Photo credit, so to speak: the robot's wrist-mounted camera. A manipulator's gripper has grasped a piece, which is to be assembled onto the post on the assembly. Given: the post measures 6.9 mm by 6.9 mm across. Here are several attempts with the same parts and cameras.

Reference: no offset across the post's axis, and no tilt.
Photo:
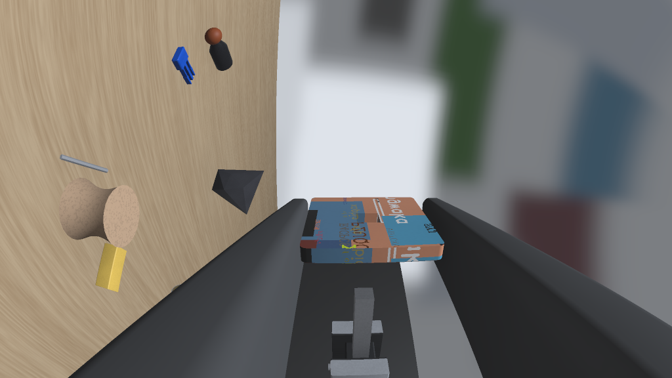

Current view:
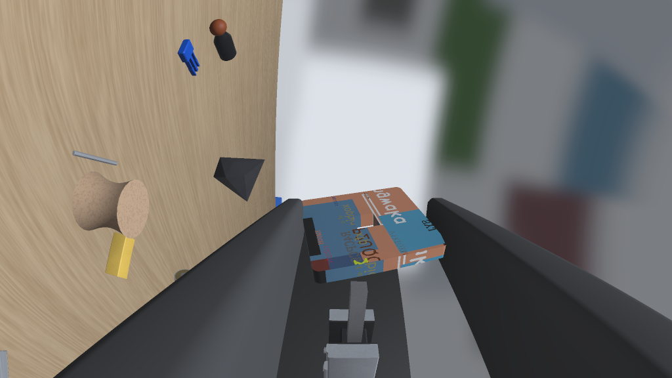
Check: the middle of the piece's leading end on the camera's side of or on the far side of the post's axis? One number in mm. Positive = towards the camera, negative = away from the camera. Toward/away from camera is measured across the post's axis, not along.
11.7

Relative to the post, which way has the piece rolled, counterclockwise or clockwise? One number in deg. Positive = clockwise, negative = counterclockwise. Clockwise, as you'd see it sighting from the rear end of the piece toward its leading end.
-11.6

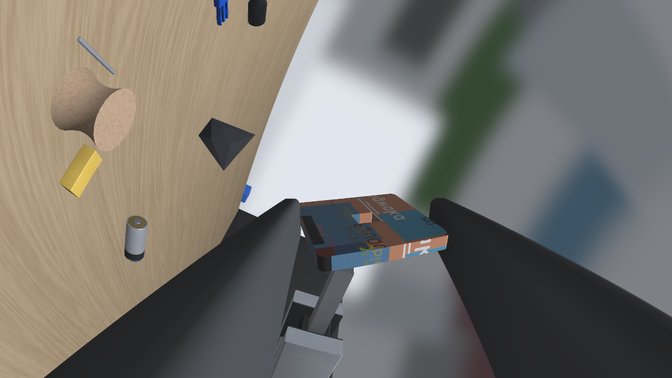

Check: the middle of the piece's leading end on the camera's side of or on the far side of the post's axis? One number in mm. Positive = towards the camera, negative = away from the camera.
4.1

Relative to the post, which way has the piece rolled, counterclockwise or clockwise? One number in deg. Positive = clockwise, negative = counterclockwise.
-16.0

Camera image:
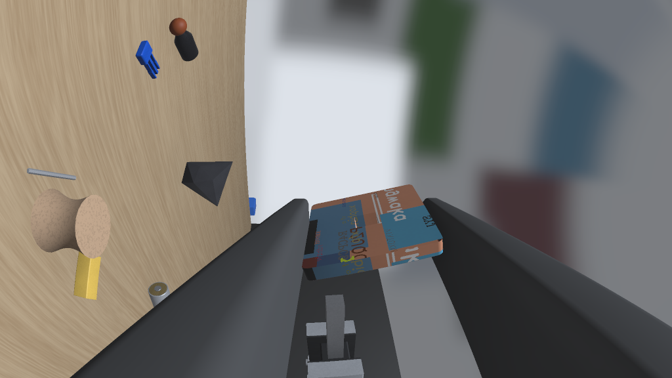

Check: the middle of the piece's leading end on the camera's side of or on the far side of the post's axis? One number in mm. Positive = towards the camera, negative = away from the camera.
-1.7

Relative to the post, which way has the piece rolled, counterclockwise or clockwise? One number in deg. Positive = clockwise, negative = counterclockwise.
6.0

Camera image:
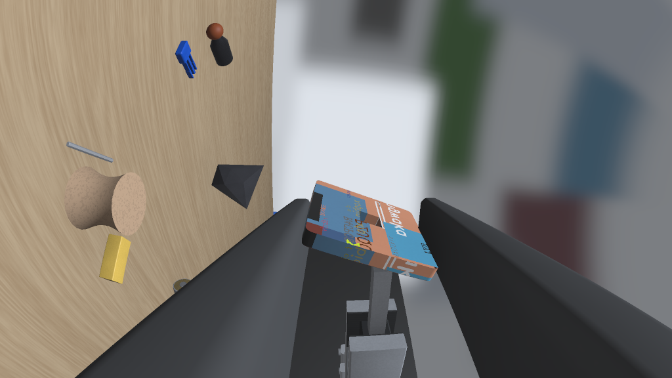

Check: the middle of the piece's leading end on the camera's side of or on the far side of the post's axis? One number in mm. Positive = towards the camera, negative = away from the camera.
8.3

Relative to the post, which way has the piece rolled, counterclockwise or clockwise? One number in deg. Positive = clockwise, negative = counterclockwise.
1.4

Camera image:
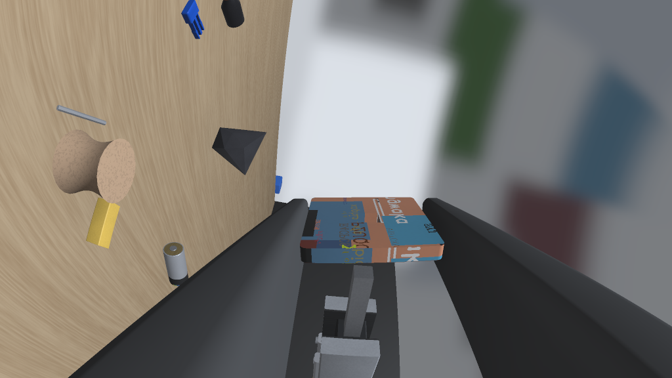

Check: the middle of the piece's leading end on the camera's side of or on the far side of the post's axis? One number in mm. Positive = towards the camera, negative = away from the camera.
-1.3

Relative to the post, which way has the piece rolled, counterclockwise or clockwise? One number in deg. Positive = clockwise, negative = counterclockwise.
-1.4

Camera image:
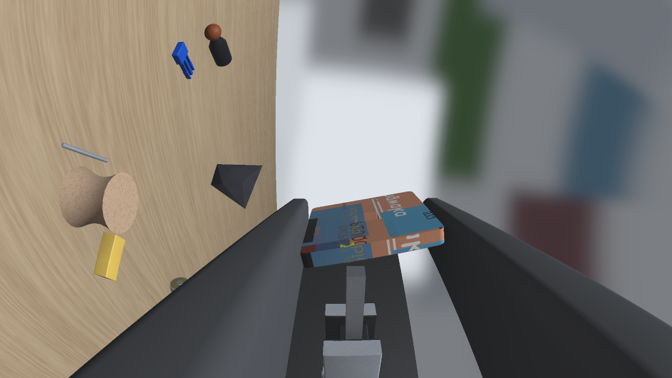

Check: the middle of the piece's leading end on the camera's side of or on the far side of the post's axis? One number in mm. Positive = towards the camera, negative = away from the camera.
4.8

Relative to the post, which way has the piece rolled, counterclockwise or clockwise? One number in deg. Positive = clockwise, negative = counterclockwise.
0.0

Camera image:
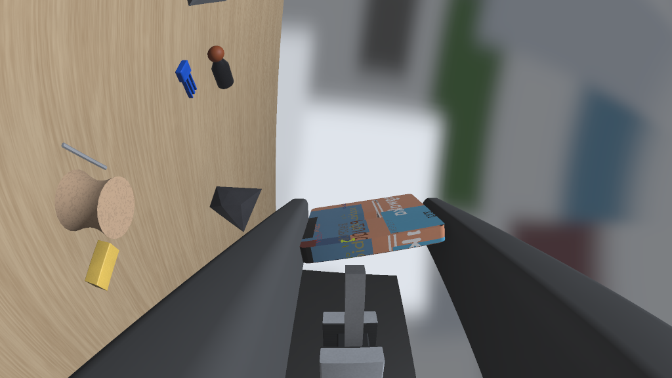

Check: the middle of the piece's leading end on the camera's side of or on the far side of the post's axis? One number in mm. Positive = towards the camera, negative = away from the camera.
1.5

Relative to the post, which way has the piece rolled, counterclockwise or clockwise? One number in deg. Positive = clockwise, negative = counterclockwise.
0.0
